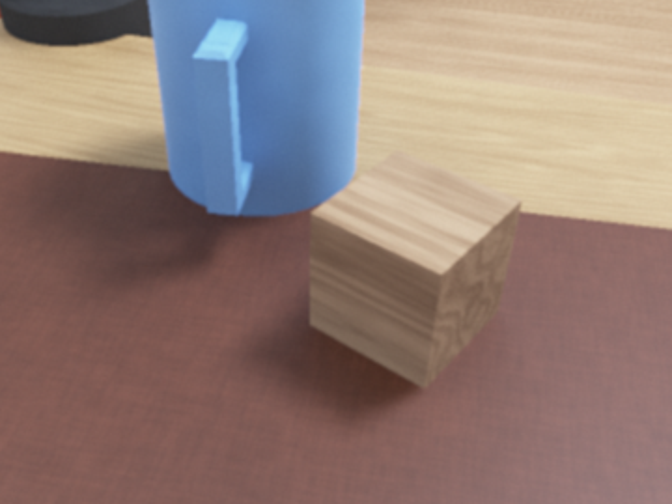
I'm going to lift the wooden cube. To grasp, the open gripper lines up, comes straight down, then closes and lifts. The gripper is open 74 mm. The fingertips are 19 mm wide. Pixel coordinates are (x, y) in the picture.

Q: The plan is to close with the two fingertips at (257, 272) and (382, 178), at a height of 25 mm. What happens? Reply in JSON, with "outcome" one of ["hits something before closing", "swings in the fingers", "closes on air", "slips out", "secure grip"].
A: {"outcome": "closes on air"}
